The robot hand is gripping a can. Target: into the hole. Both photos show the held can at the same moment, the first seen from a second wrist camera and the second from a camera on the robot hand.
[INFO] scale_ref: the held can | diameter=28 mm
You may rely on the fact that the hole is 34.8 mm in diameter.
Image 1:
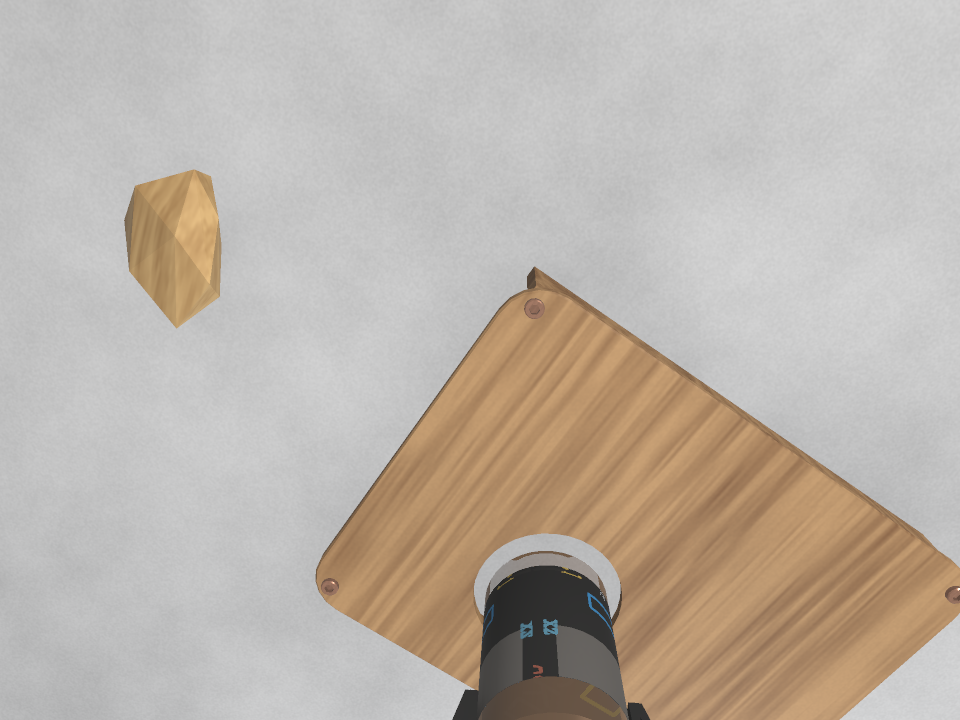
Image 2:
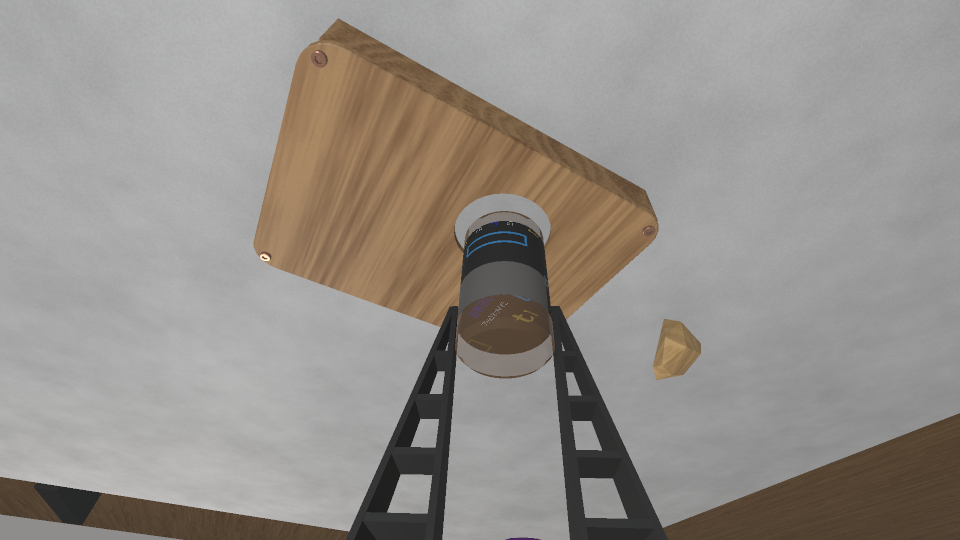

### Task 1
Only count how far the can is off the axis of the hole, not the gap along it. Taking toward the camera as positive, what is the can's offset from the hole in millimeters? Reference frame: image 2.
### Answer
-1 mm
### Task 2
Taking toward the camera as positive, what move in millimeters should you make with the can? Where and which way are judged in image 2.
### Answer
1 mm
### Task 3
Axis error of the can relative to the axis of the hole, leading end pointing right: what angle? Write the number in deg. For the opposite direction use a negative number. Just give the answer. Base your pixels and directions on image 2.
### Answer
0.0
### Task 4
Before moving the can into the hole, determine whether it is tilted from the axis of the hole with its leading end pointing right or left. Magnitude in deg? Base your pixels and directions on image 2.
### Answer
0.0°
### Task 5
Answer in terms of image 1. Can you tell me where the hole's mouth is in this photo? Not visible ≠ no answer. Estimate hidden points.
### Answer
(547, 597)
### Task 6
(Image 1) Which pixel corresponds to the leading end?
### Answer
(545, 597)
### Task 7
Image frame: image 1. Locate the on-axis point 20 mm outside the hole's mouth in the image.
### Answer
(550, 659)
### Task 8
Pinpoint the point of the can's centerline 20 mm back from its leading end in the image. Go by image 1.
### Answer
(548, 659)
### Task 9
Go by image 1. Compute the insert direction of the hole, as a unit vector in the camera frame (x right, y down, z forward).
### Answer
[0.05, -0.33, 0.94]
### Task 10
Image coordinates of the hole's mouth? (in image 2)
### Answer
(502, 234)
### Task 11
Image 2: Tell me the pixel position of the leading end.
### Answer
(503, 239)
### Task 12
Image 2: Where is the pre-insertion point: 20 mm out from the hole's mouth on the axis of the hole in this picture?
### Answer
(502, 273)
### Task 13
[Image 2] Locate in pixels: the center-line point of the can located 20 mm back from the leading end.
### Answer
(504, 278)
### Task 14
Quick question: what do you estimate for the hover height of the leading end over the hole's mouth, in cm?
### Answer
0.1
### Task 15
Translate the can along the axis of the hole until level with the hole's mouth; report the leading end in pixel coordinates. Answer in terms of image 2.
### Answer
(503, 236)
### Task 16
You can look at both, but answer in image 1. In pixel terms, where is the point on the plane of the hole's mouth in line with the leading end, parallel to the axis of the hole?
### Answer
(545, 593)
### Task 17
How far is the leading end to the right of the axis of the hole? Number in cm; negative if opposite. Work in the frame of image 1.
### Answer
0.0
